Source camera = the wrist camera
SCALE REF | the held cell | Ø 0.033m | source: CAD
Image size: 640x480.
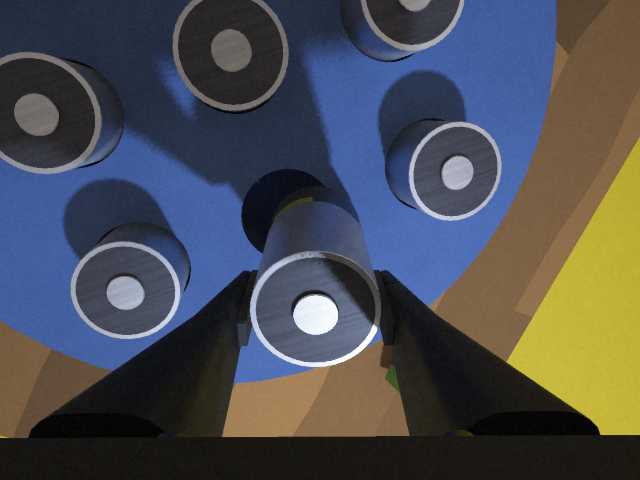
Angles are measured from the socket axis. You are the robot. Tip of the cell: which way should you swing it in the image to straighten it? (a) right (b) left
b

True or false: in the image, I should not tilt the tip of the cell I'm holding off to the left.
False

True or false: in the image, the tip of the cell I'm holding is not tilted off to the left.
True

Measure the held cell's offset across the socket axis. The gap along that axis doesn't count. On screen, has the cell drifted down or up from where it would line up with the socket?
Down

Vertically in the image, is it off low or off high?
Low

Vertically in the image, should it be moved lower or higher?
Higher

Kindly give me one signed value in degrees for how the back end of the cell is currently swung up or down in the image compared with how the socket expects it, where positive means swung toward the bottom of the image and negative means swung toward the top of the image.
+6°

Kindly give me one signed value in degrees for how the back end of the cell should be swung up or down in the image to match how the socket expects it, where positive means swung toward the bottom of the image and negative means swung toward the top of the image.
-6°

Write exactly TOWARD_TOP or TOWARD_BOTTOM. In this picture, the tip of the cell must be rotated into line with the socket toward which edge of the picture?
TOWARD_BOTTOM

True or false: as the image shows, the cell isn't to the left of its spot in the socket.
True

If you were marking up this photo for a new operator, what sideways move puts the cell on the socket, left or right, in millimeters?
Left, 9.7 mm
